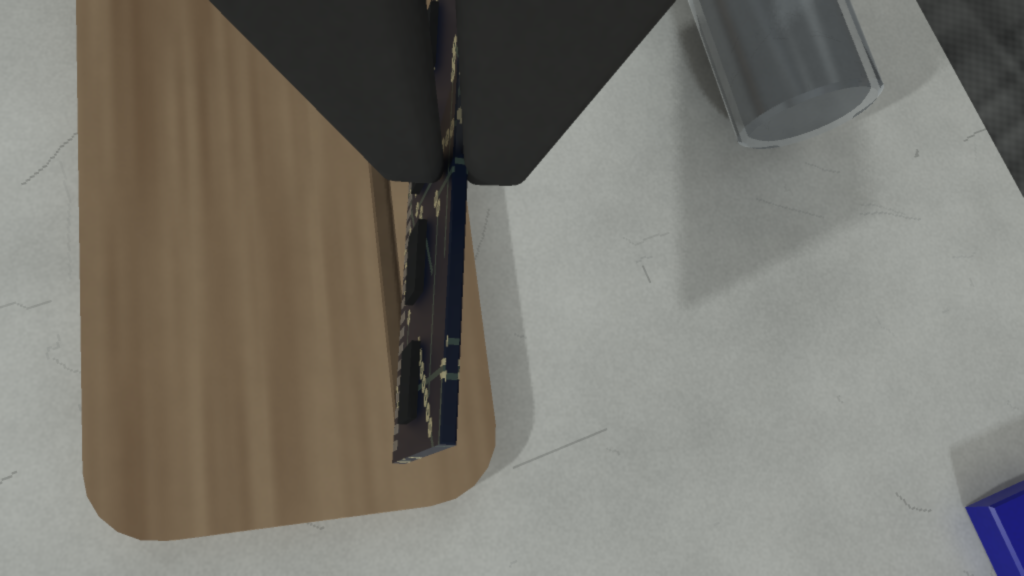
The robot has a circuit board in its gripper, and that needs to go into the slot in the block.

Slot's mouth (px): [391, 274]
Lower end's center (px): [411, 242]
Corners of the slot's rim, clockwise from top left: [367, 126], [384, 125], [417, 436], [398, 438]
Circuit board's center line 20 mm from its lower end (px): [440, 190]
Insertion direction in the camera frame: [-0.17, 0.26, 0.95]
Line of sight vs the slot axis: 16 degrees
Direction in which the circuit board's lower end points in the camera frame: [-0.26, 0.25, 0.93]
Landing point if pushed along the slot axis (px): [394, 318]
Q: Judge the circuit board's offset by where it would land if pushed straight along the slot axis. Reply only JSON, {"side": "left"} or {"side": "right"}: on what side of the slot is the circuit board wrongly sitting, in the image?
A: {"side": "right"}
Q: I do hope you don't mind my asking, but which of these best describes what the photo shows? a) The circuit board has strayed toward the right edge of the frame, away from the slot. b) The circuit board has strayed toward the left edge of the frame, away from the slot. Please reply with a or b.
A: a
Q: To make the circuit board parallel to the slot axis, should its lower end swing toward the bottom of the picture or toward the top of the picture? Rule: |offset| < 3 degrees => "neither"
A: neither
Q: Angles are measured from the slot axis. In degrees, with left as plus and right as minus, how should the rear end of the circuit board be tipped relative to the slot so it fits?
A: +5°
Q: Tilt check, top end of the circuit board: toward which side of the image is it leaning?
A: Right
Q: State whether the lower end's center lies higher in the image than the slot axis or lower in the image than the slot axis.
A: Lower
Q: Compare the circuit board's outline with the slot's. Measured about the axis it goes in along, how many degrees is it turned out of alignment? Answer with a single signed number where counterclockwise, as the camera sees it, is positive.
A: -9 degrees
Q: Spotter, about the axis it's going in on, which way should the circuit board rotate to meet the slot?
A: Counterclockwise
